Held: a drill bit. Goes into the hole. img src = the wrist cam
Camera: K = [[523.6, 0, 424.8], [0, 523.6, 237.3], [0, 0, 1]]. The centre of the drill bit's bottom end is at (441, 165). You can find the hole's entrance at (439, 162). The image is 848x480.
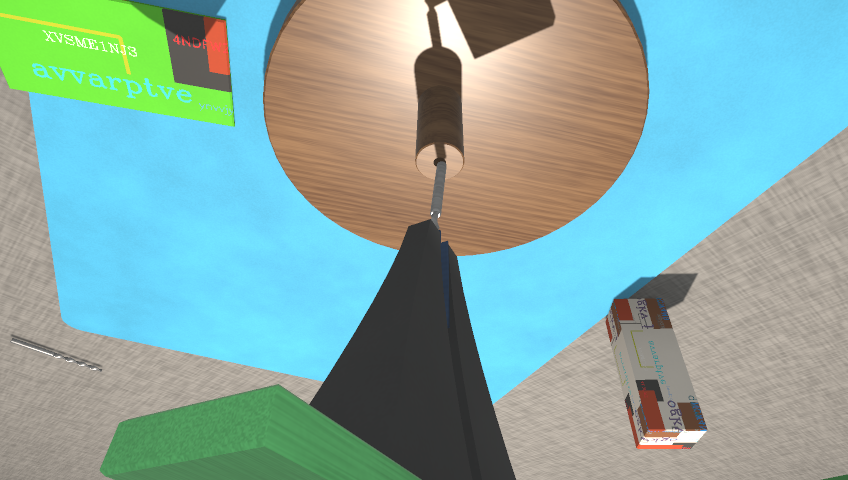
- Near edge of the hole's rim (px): (439, 157)
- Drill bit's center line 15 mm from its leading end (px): (438, 192)
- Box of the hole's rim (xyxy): [433, 157, 446, 167]
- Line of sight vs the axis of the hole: 40°
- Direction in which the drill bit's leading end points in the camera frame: [0.09, -0.64, 0.76]
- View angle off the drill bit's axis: 32°
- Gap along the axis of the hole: 2.6 mm
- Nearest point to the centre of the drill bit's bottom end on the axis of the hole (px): (439, 167)
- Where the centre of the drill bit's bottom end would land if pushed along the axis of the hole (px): (441, 159)
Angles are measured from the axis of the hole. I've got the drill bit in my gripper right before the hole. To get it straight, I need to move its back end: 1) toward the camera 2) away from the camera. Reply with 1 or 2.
2
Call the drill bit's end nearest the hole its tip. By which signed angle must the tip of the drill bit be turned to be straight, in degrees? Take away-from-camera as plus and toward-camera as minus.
-8°
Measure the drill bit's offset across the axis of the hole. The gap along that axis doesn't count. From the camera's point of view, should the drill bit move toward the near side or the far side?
Toward the far side.
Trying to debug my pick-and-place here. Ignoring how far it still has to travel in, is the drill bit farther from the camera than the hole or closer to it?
Closer
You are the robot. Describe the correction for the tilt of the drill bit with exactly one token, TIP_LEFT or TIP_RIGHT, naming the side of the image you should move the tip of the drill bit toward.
TIP_LEFT
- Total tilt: 9°
